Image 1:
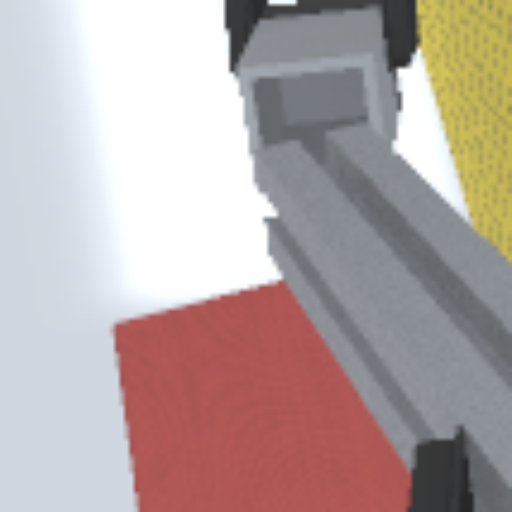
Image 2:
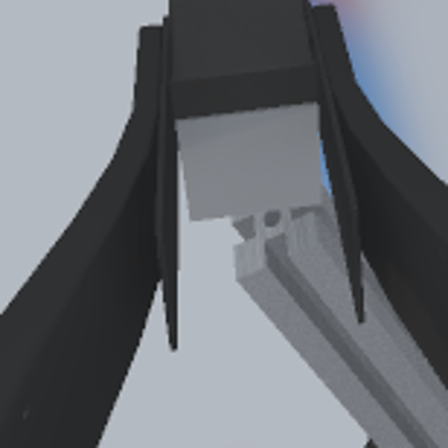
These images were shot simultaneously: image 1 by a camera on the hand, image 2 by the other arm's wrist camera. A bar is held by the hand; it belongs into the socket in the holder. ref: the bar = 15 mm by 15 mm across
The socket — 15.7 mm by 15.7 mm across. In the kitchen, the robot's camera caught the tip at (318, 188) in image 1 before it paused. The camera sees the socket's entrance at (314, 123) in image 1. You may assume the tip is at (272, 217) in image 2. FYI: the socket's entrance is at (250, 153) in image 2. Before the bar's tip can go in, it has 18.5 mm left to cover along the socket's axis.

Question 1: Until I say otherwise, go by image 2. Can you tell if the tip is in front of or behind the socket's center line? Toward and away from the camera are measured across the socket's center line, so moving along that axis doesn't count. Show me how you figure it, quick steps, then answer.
Image 2: tip at (272, 217), socket at (250, 153)
Image 1: tip at (318, 188), socket at (314, 123)
Let g be the gap along the axis, d the offset away from image 2's camera, and s the offset to the right in image 2
s ≈ 2.5 mm
In image 2 it looks 9.8 mm out along the axis: 0.6 g - 0.8 d + 0.01 s = 9.8
In image 1 it looks 8.0 mm out along the axis: 0.41 g + 0.84 d - 0.37 s = 8.0
Solving: g = 18.5 mm, d = 1.6 mm
Answer: Behind
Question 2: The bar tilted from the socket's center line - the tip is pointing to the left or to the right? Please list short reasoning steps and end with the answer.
Tip at (272, 217)
50 mm back along its center line: (386, 364)
If it were straight, that would be at (286, 383)
The difference has a component of 100.6 px to the right
At about 5.22 px/mm, that's 100.6 / 5.22 = 19.3 mm
Its rear end leans asin(19.3 / 50) = 23° that way, so its tip points to the left
Answer: Left
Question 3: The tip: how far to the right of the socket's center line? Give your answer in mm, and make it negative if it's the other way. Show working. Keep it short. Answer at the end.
Tip at (272, 217), socket at (250, 153)
Gap along the axis ≈ 18.5 mm
Pushed straight in, it lands at (265, 142)
Its miss has a component of 16.1 px to the right
Scale that way ≈ 6.39 px/mm
Offset = 16.1 / 6.39 = 2.5 mm
Answer: +2.5
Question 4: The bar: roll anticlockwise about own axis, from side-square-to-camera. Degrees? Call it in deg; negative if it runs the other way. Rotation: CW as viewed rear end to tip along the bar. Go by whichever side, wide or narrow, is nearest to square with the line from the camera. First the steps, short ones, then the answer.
Across its tip, its midline runs from (232, 235) to (312, 199)
Square to the camera, that would run from (238, 252) to (305, 183)
So it's rolled about 27° anticlockwise
Answer: +27
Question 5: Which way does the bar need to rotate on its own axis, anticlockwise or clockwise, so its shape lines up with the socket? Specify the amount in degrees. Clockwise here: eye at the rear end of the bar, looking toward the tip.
Anticlockwise, 1 degree
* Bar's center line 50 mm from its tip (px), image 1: (452, 353)
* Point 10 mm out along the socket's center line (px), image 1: (305, 152)
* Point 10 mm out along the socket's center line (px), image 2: (254, 195)
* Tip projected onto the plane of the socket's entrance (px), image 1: (333, 132)
